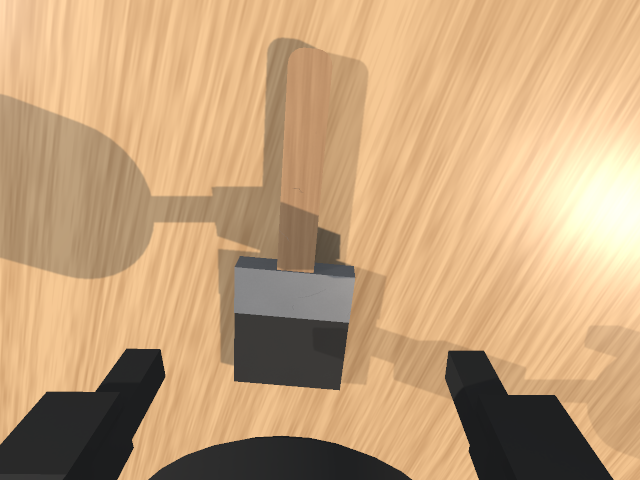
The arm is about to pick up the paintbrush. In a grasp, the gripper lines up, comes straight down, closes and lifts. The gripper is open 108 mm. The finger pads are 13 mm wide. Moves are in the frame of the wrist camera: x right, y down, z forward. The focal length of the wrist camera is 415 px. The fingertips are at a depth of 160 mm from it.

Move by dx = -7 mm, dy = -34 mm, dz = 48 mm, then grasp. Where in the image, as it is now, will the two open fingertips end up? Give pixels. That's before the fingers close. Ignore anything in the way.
(185, 265) and (401, 265)

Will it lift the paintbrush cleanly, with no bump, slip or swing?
Yes.

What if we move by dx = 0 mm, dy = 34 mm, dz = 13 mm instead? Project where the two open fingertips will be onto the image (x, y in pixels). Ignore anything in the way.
(176, 432) and (435, 435)

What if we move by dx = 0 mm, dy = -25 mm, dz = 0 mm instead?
(164, 295) and (445, 295)
